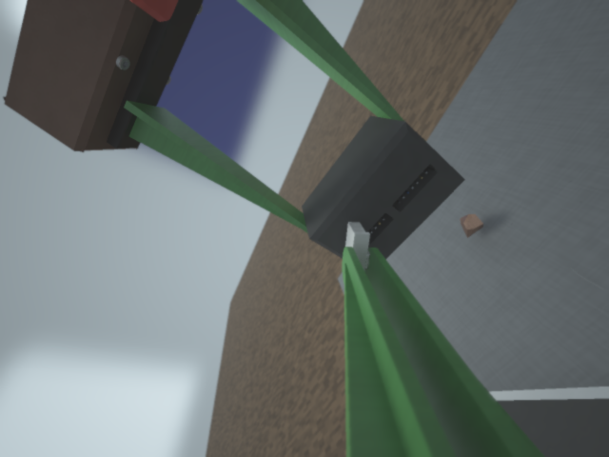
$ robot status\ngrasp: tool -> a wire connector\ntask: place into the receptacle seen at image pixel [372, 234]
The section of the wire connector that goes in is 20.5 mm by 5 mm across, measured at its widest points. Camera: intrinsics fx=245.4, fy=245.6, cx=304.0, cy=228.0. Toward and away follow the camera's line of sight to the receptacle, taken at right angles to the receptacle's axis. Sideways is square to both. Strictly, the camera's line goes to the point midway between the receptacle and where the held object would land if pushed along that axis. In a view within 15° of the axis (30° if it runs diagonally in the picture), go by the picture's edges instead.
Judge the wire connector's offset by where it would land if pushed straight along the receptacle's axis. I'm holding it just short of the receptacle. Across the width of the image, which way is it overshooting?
To the left.
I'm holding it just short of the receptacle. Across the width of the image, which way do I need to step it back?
To the right.
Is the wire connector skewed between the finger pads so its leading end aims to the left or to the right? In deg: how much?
Can't tell exactly from this view: probably between 17° left and 35° right. A closer look or another angle would help.
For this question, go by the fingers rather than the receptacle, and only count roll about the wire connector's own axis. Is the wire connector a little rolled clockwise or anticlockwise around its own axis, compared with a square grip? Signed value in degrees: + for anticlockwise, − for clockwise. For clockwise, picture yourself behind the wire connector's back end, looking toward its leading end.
0
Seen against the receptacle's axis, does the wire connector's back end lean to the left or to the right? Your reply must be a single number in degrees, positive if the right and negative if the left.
-1
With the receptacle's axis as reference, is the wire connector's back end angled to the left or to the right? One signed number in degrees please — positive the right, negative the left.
-1
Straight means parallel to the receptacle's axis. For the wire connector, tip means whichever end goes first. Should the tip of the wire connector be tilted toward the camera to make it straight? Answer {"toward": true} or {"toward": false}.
{"toward": true}
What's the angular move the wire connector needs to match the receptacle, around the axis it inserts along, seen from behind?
34 degrees clockwise
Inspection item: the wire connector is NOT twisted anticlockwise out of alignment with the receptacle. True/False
False
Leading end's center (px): (351, 244)
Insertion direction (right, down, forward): [-0.10, -0.46, 0.88]
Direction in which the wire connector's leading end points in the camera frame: [0.01, -0.35, 0.94]
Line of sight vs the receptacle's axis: 36°
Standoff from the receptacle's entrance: 1.5 mm
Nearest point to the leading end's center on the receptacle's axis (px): (374, 235)
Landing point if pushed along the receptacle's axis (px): (350, 242)
